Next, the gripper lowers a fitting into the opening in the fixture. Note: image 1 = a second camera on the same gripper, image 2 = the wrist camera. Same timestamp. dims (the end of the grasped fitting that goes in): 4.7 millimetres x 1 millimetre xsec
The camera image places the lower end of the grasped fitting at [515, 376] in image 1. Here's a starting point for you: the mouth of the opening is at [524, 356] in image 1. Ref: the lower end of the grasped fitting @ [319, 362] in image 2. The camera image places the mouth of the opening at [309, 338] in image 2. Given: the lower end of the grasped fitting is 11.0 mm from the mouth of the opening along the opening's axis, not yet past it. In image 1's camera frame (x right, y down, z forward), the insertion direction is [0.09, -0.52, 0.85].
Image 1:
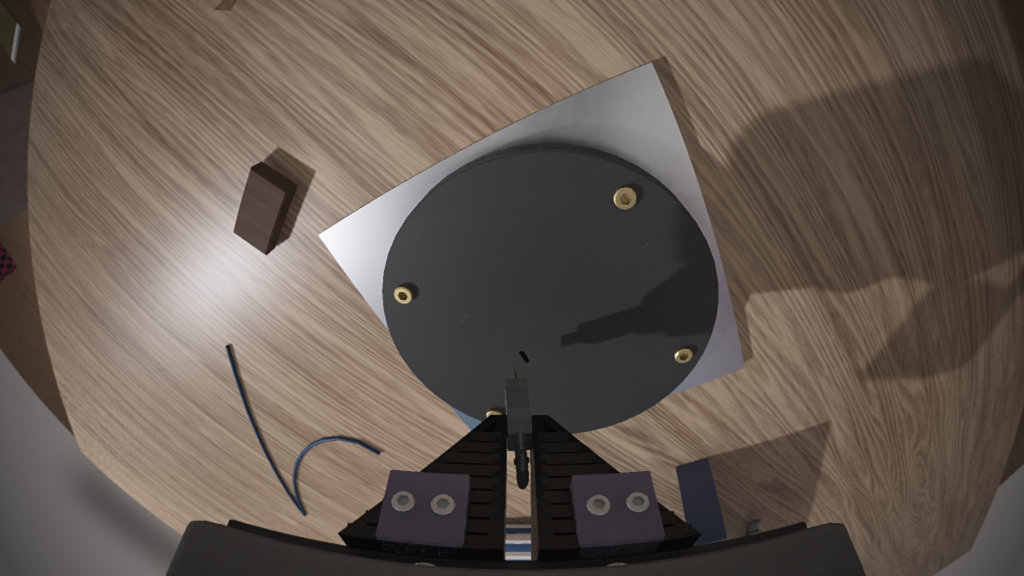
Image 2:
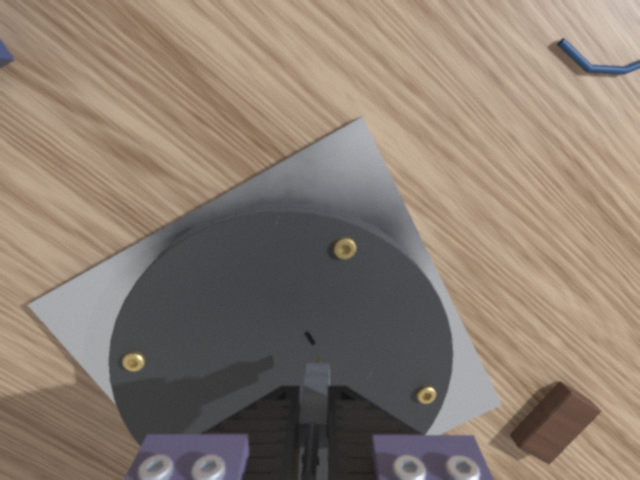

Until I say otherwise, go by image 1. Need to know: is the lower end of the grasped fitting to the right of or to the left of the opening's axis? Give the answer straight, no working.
Left

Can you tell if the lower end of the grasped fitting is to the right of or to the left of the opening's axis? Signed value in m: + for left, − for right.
0.0022

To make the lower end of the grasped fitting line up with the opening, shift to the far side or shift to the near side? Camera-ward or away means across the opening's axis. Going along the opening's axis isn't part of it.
Far side

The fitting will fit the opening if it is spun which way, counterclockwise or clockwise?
counterclockwise

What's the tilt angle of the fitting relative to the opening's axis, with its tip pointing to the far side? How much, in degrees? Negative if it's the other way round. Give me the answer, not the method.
3

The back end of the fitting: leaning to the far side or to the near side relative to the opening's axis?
Near side

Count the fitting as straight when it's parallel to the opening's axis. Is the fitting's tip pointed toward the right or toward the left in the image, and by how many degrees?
Toward the left, 8°

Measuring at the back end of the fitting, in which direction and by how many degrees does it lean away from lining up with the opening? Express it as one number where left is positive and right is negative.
-8°
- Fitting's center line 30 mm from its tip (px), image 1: [520, 451]
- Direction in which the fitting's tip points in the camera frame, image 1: [-0.04, -0.48, 0.88]
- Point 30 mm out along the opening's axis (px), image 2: [316, 404]
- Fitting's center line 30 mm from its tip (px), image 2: [311, 447]
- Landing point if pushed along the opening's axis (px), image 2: [316, 341]
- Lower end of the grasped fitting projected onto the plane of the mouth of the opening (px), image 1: [518, 353]

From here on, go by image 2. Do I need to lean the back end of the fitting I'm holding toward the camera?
Yes.

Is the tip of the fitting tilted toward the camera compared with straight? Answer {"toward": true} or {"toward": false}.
{"toward": true}
